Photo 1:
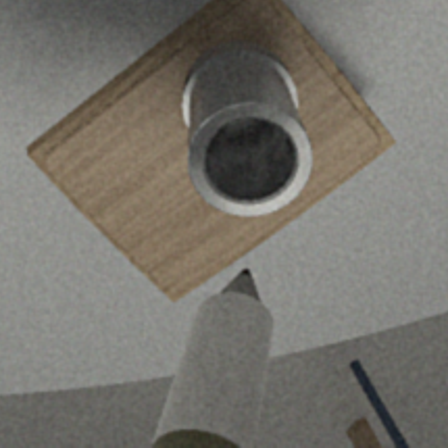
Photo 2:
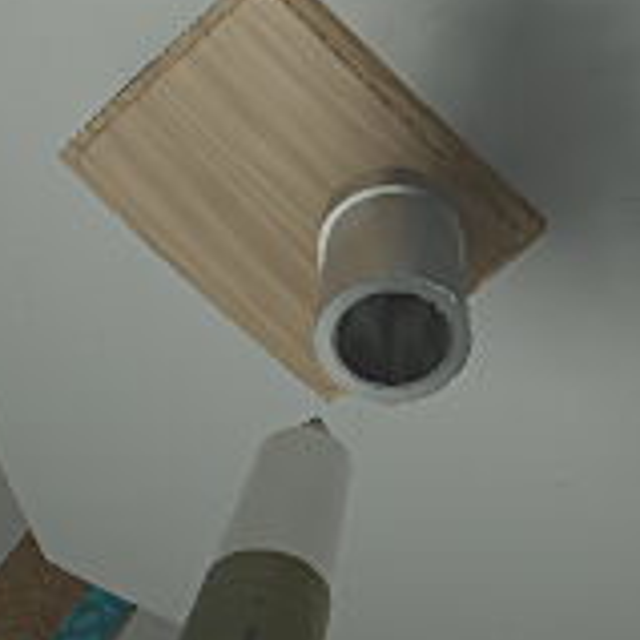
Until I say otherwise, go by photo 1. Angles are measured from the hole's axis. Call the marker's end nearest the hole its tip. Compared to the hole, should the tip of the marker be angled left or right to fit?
Left.
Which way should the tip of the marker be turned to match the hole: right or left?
Left
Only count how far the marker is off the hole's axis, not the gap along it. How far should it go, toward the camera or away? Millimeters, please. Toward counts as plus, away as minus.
+13 mm
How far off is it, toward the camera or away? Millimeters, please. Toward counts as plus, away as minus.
-13 mm
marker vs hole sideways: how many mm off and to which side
5 mm, left
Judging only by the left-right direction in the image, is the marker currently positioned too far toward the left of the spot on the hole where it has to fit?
Yes
